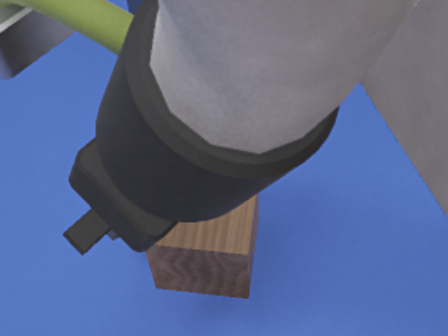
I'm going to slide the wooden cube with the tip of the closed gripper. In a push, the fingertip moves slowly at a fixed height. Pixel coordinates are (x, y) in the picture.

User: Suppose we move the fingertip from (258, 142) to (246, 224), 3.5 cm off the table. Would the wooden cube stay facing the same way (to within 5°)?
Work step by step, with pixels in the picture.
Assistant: In the picture, it goes mostly down.
The center of mass is at (206, 229).
The push's line passes right of the center of mass.
Pushing down, right of the center of mass, turns it clockwise.
Answer: No
